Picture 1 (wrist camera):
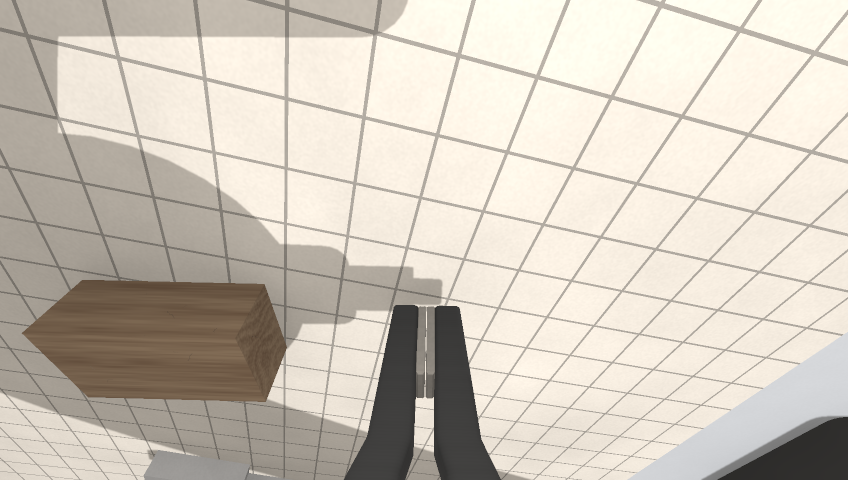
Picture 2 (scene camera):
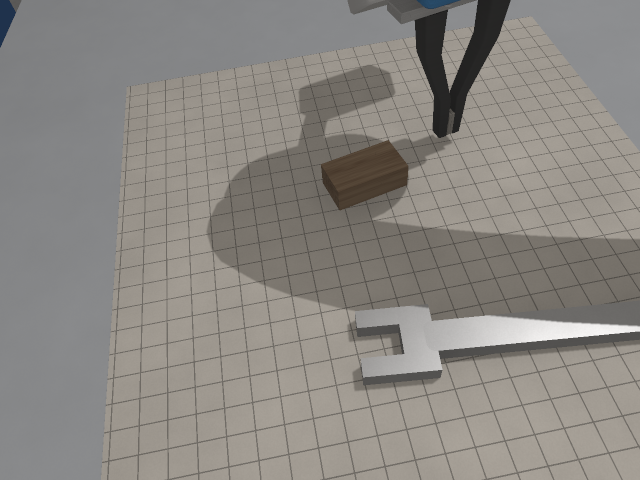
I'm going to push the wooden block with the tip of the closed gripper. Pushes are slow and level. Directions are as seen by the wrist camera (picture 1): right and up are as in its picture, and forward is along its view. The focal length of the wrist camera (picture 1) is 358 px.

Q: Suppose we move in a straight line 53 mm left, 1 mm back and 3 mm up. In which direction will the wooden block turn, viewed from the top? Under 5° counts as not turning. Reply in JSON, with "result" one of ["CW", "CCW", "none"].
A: {"result": "CCW"}

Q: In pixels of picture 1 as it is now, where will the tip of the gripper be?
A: (206, 307)

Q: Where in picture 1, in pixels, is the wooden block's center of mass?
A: (174, 341)

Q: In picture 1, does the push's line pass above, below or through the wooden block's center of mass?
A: Above it

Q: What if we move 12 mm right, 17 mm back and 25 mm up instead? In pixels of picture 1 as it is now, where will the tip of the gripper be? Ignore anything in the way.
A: (486, 211)

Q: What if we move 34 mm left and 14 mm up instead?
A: (288, 261)

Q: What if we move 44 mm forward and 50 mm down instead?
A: (425, 428)

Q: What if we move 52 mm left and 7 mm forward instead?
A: (227, 312)
